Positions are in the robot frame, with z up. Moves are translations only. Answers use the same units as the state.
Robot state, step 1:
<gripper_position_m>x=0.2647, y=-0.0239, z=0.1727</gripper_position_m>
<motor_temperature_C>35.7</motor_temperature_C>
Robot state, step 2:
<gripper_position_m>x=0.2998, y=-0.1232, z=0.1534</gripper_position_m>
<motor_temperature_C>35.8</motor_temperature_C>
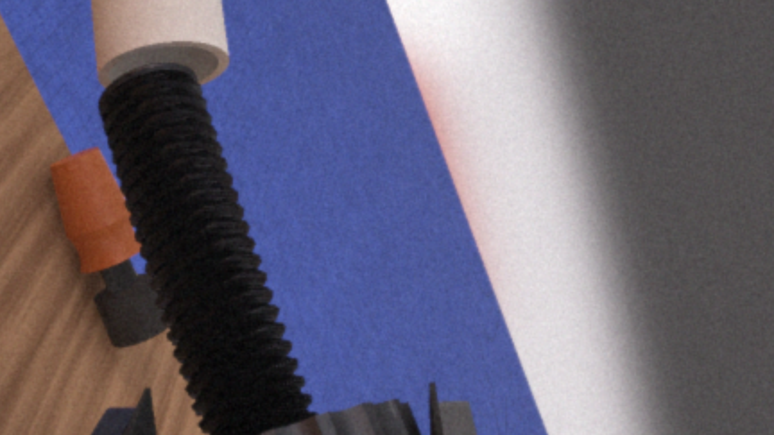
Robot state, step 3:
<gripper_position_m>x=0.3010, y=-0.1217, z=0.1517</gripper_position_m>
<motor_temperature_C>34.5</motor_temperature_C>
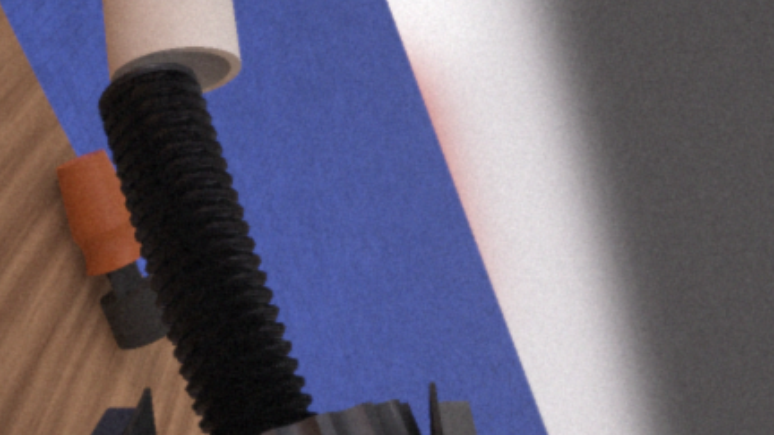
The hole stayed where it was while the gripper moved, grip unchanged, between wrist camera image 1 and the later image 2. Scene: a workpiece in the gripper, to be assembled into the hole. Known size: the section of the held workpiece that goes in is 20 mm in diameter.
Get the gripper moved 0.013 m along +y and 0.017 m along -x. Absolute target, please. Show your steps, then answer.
Now at x=0.3010, y=-0.1217, z=0.1517
Move by x=-0.0170, y=0.0130, z=0.0000
x: 0.3010 - 0.0170 = 0.2840
y: -0.1217 + 0.0130 = -0.1087
z: 0.1517 + 0.0000 = 0.1517
=> x=0.2840, y=-0.1087, z=0.1517

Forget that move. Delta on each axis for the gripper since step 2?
x=0.0012, y=0.0015, z=-0.0017

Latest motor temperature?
34.5 C
